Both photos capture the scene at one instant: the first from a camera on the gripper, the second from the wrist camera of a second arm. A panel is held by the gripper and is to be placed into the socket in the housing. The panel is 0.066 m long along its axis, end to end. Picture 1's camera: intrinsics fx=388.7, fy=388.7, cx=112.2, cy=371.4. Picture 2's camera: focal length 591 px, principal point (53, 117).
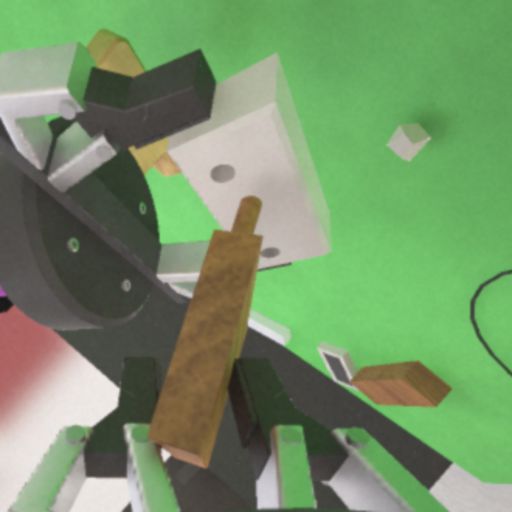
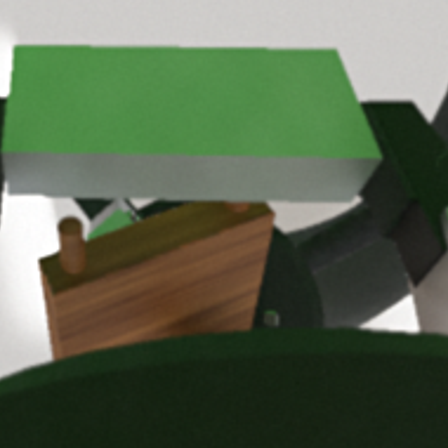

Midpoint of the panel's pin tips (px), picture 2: (159, 192)

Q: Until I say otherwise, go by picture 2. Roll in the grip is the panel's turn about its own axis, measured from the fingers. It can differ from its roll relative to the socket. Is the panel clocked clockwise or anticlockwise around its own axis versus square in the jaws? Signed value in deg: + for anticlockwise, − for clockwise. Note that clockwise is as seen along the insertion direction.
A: 14

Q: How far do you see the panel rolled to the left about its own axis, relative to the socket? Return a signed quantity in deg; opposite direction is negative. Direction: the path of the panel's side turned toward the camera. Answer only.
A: -23
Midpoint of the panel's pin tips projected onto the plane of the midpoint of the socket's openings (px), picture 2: (166, 163)
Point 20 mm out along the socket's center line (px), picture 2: (153, 212)
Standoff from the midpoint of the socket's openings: 11.0 mm
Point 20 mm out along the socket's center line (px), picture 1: (246, 275)
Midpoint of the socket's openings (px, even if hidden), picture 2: (165, 161)

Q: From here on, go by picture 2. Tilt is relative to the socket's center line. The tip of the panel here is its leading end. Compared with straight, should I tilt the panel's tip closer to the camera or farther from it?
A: Closer to the camera.
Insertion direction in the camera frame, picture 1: [0.13, -0.96, 0.25]
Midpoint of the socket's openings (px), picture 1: (249, 218)
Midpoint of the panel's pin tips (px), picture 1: (246, 249)
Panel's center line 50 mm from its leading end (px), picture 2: (154, 320)
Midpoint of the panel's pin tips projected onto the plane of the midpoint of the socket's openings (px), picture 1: (247, 218)
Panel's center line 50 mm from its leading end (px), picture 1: (200, 401)
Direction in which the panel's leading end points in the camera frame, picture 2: [-0.08, -0.78, -0.62]
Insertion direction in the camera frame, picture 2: [-0.01, -0.65, -0.76]

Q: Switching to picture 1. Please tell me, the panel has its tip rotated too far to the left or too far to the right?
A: Too far to the right.

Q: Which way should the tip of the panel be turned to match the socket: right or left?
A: Left
